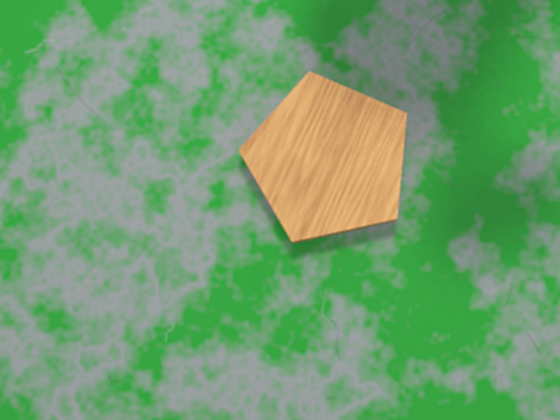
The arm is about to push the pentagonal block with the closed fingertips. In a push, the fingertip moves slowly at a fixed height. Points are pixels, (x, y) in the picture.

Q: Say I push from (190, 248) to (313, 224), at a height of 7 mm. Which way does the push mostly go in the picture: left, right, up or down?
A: right

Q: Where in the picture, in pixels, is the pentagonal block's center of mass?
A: (329, 160)

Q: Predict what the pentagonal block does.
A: It slides, and turns counterclockwise by about 15° (seen from above).
